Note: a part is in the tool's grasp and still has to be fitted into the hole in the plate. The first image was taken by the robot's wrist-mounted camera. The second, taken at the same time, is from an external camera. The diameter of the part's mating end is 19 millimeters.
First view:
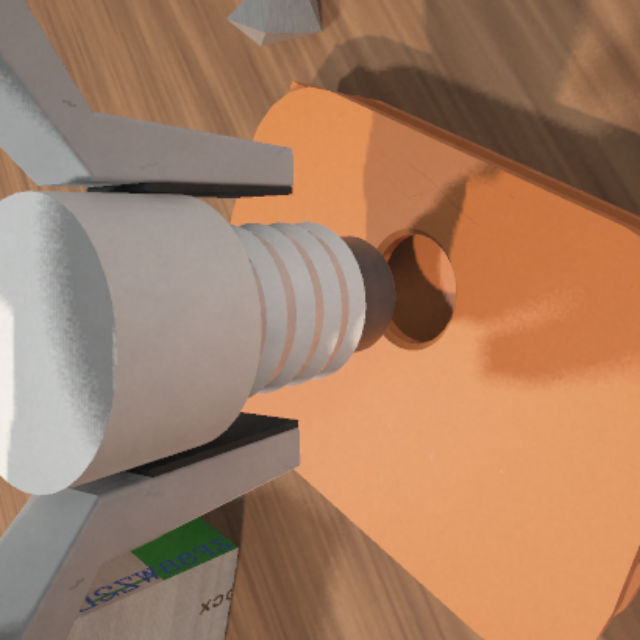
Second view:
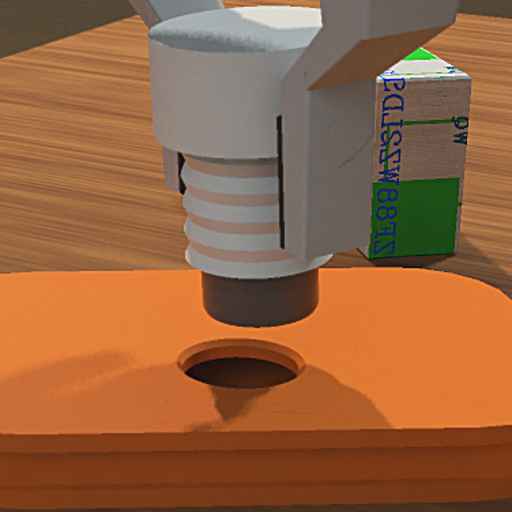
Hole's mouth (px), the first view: (409, 289)
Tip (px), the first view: (353, 293)
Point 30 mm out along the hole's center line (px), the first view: (250, 309)
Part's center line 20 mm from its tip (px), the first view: (245, 309)
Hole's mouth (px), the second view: (241, 362)
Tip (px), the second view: (260, 306)
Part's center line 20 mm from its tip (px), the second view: (257, 189)
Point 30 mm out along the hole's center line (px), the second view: (245, 187)
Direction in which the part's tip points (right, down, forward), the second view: [0.06, 0.92, 0.38]
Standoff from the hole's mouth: 9 mm
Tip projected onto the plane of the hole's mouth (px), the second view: (259, 359)
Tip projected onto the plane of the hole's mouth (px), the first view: (395, 288)
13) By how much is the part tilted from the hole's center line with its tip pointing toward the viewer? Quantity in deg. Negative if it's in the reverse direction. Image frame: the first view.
-3
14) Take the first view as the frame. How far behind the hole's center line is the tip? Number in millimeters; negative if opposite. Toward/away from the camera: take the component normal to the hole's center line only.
3
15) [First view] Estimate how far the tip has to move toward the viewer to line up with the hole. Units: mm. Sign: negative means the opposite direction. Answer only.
3
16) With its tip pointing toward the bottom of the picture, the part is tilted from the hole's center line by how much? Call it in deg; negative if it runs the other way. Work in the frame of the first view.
-1
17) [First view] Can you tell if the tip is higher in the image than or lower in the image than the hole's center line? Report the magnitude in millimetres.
0 mm
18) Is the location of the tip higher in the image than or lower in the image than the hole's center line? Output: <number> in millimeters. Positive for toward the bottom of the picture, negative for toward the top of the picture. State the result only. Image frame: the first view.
0
